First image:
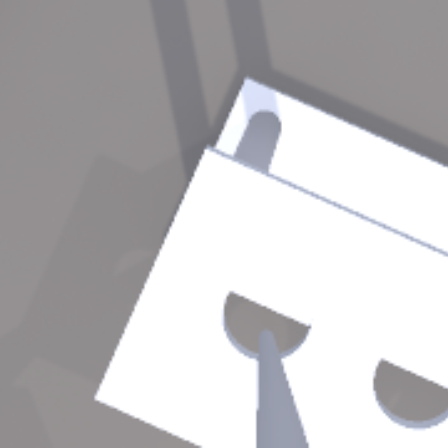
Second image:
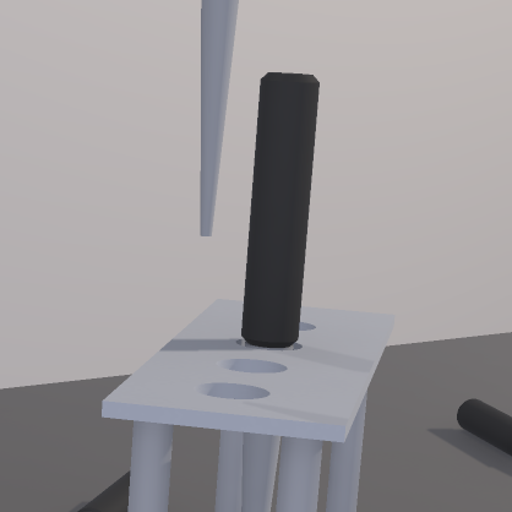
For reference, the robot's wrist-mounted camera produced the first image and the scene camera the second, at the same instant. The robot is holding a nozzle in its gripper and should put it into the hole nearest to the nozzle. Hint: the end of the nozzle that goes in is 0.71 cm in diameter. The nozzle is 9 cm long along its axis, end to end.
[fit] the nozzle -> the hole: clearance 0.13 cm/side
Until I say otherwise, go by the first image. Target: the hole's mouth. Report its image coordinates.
[267, 316]
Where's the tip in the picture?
[266, 337]
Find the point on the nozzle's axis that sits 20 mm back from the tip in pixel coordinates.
[279, 430]
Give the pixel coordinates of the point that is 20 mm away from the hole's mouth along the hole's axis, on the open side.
[252, 387]
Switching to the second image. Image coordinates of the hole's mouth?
[231, 390]
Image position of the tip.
[206, 236]
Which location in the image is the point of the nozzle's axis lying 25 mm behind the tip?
[218, 33]
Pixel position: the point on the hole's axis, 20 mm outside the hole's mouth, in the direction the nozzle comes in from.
[243, 234]
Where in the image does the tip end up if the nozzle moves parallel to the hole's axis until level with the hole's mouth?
[195, 388]
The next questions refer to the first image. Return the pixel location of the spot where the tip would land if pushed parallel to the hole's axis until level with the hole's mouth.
[278, 275]
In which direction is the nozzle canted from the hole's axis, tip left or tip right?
Left
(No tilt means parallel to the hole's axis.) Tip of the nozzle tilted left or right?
Left
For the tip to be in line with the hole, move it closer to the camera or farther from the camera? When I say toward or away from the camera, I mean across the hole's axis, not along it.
Farther
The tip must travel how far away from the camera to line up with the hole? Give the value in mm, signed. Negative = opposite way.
+5
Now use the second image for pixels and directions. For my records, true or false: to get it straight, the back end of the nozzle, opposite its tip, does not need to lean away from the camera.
True
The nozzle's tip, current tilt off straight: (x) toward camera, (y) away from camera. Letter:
x
